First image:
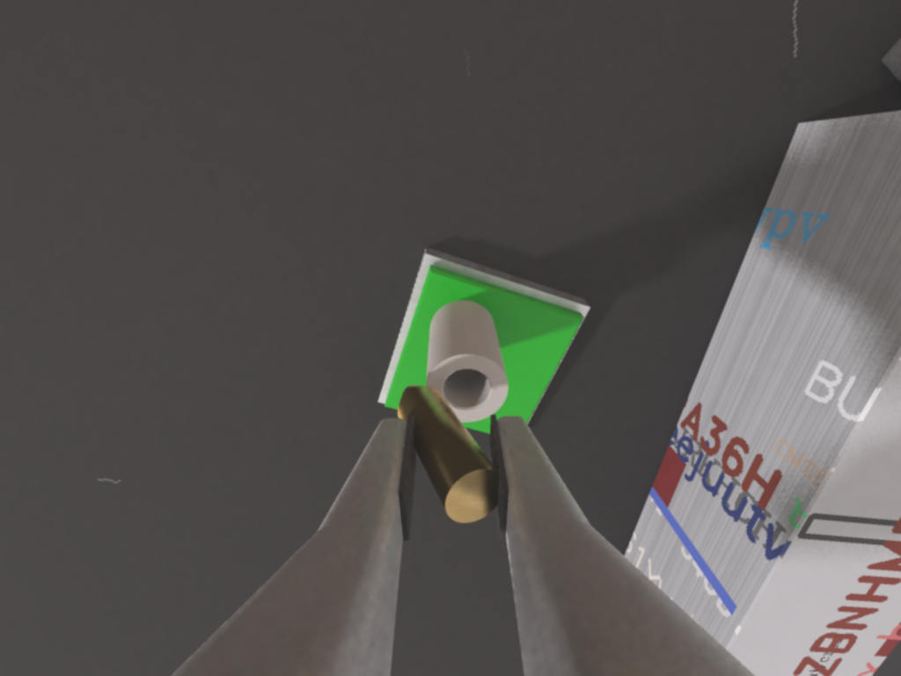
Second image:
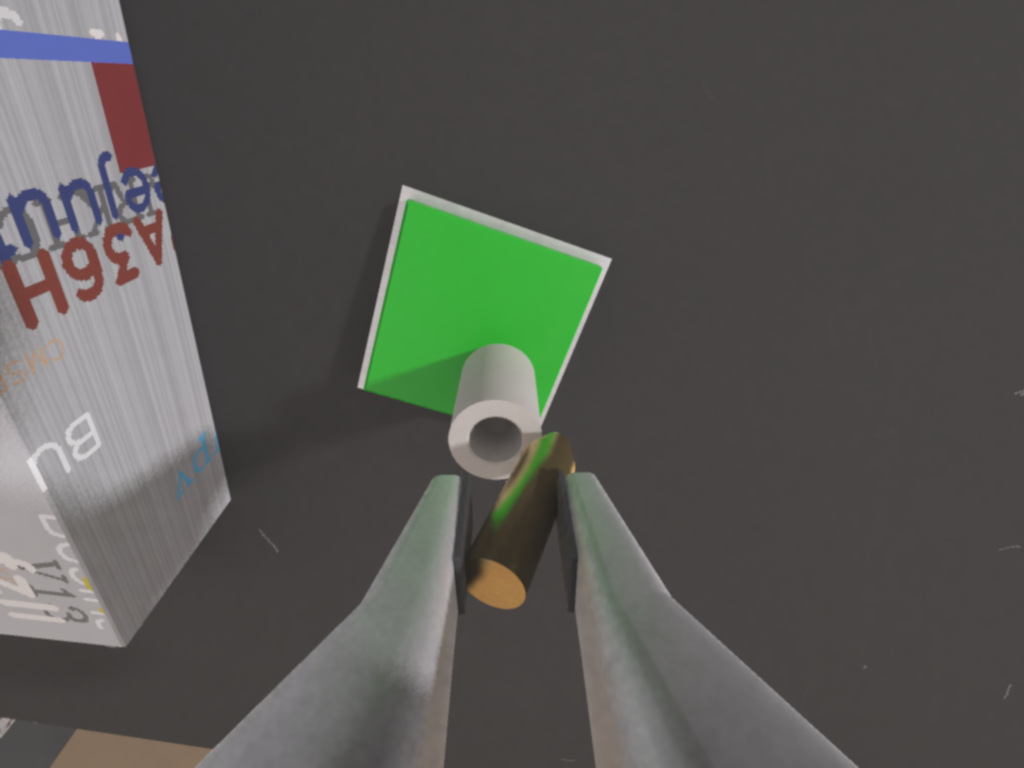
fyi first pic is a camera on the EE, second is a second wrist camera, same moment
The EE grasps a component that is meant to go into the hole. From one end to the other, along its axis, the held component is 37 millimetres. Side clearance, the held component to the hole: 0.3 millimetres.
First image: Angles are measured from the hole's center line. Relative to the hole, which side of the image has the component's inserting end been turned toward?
Left
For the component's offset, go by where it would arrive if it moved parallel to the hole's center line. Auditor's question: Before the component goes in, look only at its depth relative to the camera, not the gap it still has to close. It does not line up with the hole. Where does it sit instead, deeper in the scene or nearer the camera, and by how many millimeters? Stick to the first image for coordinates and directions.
Deeper in the scene, 0.8 mm
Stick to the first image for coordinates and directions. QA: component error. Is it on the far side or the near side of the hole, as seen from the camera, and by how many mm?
Far side, 0.8 mm
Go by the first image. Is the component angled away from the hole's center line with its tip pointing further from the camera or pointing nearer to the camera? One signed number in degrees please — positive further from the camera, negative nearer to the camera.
6
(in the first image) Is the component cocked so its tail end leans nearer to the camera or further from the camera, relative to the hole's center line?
Nearer
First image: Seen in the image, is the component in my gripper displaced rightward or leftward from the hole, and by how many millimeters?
Leftward, 13.2 mm
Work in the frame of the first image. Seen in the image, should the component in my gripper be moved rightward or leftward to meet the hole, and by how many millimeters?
Rightward, 13.2 mm
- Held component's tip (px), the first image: (412, 394)
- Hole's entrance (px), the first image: (466, 389)
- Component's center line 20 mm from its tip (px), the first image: (441, 440)
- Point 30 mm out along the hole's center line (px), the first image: (474, 485)
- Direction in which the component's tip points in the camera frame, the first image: [-0.37, -0.35, 0.86]
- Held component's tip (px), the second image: (557, 442)
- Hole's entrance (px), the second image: (495, 441)
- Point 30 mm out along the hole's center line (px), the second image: (491, 544)
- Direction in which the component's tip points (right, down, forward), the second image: [0.35, -0.49, 0.80]
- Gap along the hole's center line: 1.1 mm
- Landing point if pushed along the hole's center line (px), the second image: (557, 439)
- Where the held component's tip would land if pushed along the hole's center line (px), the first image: (412, 391)
